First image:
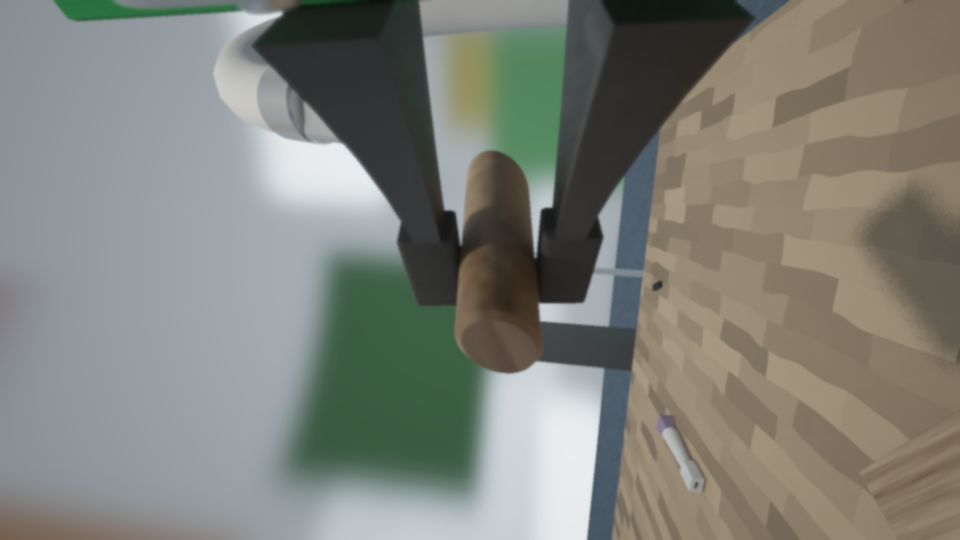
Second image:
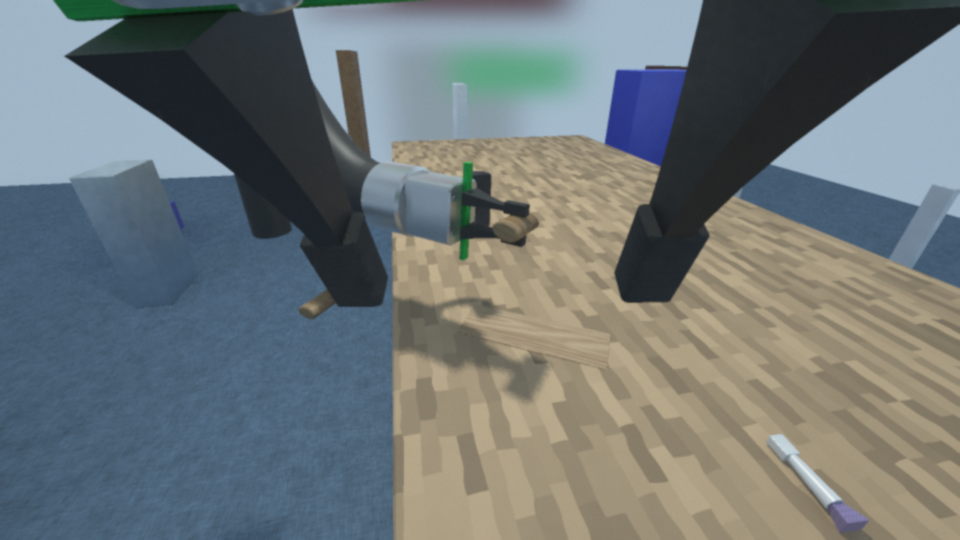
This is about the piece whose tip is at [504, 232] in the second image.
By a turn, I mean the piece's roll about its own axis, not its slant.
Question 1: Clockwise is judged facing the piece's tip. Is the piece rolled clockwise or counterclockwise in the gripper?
clockwise
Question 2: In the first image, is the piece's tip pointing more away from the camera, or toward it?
away
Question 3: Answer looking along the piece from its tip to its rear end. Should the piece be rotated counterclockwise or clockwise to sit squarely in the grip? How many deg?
counterclockwise, 13.2 degrees
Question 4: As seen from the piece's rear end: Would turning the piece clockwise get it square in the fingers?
yes
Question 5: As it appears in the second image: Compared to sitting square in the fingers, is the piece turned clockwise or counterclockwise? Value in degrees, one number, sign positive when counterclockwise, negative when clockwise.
-13.2
